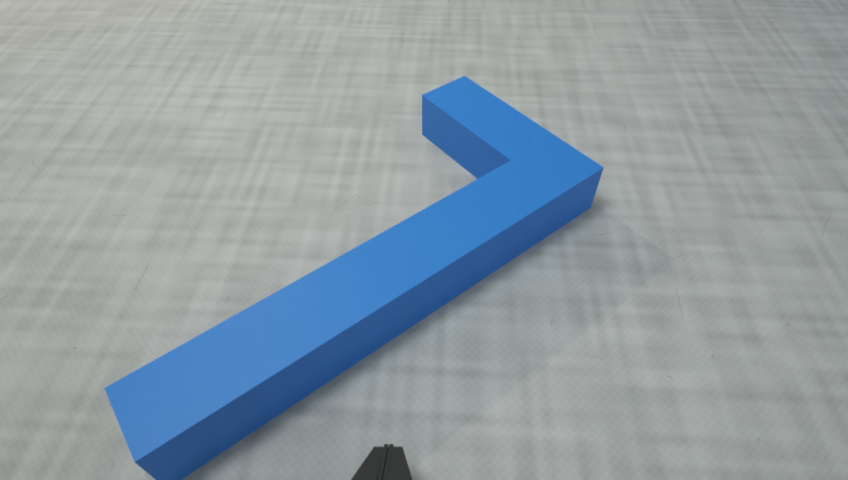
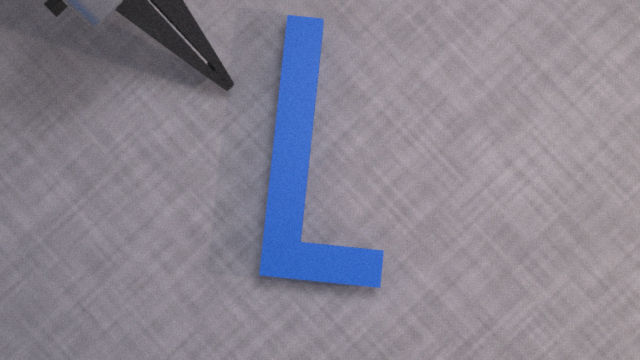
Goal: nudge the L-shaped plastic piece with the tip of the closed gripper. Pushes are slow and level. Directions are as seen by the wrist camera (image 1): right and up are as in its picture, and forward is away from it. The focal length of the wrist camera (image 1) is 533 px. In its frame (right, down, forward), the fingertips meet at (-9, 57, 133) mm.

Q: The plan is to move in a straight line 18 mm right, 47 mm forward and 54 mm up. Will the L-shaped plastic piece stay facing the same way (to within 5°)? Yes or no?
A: Yes

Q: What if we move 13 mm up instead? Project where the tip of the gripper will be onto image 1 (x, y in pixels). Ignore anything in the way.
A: (390, 418)

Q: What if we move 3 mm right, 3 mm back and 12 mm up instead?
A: (400, 423)

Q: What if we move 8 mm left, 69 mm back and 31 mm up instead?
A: (284, 455)

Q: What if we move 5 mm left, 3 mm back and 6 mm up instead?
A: (369, 447)
